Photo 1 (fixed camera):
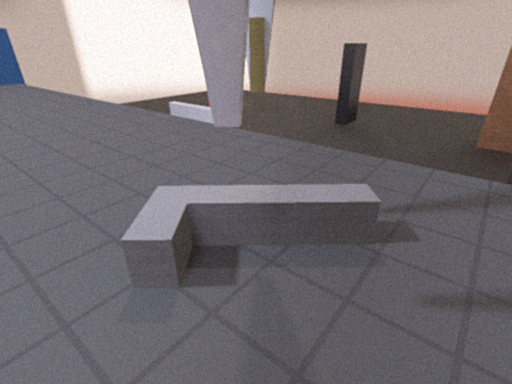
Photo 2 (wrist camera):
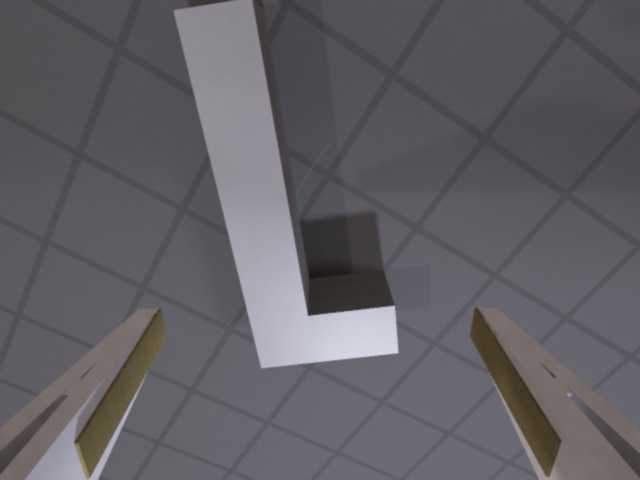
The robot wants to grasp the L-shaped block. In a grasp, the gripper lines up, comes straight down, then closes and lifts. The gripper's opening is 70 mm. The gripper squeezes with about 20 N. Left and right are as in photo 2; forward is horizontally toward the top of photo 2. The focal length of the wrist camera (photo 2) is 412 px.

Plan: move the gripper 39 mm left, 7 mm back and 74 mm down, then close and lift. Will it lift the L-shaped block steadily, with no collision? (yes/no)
yes
